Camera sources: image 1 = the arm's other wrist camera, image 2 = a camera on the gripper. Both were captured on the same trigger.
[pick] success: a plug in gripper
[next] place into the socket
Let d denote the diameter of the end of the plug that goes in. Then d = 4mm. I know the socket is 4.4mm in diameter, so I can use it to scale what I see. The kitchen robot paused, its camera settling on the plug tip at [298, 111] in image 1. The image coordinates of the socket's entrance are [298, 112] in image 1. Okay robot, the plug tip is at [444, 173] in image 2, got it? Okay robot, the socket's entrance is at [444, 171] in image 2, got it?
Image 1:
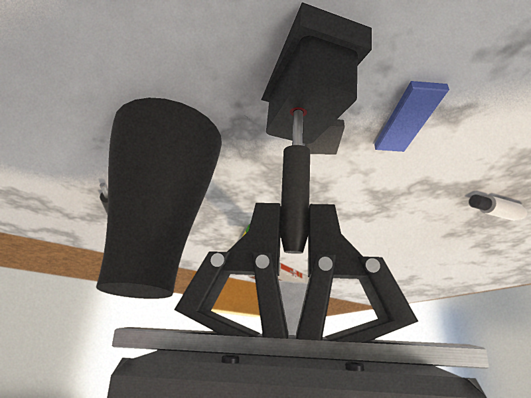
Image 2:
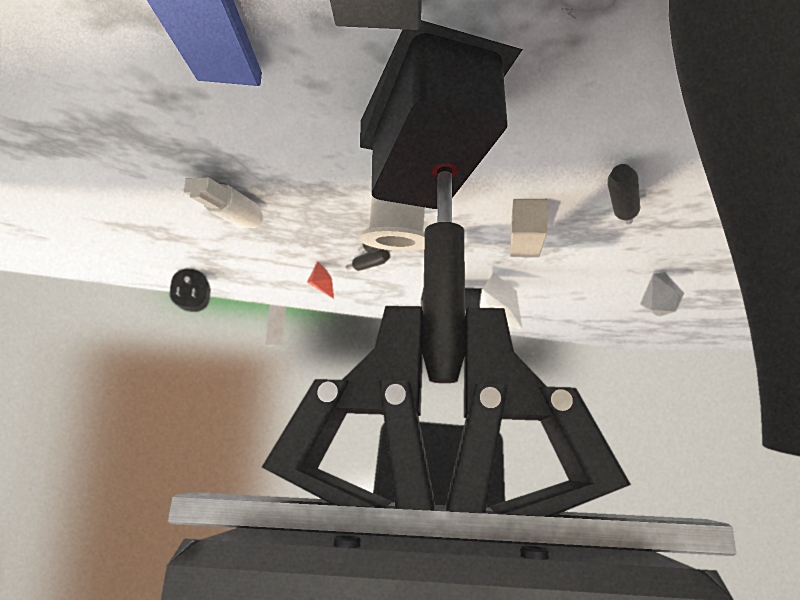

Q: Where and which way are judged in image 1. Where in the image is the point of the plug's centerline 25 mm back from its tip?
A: [296, 167]
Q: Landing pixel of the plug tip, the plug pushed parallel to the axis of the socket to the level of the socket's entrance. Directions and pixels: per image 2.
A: [444, 172]
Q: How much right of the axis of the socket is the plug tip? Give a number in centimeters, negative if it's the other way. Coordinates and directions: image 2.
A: 0.00
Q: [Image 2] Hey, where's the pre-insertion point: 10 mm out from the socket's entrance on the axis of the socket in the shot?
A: [445, 202]
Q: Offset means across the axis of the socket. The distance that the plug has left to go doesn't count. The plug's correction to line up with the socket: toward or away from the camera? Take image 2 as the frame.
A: Toward
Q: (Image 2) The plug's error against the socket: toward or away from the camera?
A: Away
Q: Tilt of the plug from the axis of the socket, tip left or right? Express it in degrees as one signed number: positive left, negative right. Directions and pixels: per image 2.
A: -2
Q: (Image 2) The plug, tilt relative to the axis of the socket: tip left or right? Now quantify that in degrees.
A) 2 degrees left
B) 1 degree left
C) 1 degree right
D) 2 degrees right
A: D
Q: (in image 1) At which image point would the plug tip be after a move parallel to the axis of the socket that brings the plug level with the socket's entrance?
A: [298, 111]
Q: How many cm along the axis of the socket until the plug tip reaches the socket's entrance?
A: 0.02 cm
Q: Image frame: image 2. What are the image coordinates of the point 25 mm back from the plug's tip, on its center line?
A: [444, 255]
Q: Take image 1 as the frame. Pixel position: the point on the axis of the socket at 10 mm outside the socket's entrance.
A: [296, 133]
